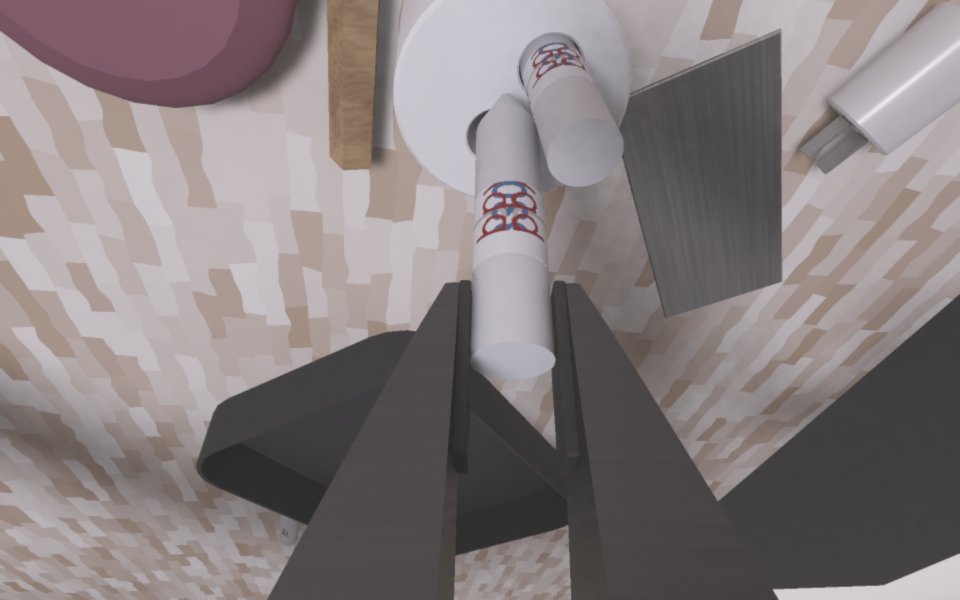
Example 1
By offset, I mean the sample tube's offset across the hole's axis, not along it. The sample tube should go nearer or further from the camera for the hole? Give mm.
Further, 11.5 mm.
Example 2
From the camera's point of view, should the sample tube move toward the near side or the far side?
Toward the far side.
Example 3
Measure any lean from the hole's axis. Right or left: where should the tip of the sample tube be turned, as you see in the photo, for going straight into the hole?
left
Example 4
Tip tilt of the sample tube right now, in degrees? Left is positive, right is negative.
-7°
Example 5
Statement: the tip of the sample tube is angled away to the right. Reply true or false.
true
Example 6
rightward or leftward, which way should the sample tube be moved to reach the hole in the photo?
leftward
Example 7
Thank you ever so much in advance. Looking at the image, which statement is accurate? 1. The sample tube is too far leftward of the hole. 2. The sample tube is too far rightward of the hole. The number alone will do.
2
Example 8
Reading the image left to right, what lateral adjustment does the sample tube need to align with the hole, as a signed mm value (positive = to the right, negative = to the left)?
-4.9 mm
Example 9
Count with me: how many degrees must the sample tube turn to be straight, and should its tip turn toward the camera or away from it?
9 degrees, away from the camera.
